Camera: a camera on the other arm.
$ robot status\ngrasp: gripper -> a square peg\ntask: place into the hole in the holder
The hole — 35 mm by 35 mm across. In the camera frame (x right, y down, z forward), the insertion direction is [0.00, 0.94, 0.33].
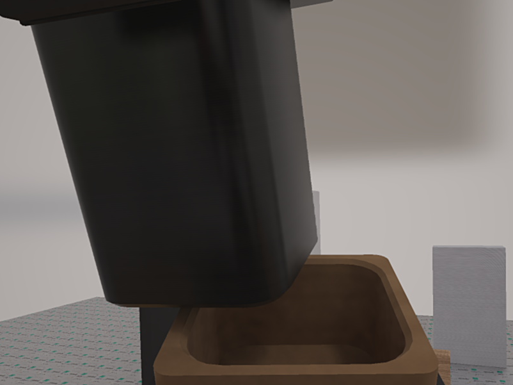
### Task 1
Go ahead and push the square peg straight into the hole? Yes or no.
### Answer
No. Swing the square peg's tail end 7° right and 4° closer to the camera, pivoting on its leading end. Roll it 14° counterclockwise, as seen from its tail end. Move the square peg 13.6 mm right and 7.1 mm closer to the camera. Then push it straight in.
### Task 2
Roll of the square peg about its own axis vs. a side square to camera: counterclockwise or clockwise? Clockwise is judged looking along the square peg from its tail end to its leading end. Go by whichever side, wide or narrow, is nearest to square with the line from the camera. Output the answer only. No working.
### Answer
clockwise
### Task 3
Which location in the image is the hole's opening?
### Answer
(296, 299)
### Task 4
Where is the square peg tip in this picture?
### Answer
(222, 268)
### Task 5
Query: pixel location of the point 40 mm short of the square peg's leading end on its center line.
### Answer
(181, 47)
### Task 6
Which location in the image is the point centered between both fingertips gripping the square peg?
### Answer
(183, 39)
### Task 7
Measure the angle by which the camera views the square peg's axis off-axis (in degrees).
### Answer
70°
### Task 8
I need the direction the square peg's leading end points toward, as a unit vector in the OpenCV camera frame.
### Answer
[0.12, 0.95, 0.28]
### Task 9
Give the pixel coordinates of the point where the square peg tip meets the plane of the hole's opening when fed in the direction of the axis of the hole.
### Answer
(223, 285)
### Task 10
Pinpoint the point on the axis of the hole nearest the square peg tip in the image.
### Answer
(296, 282)
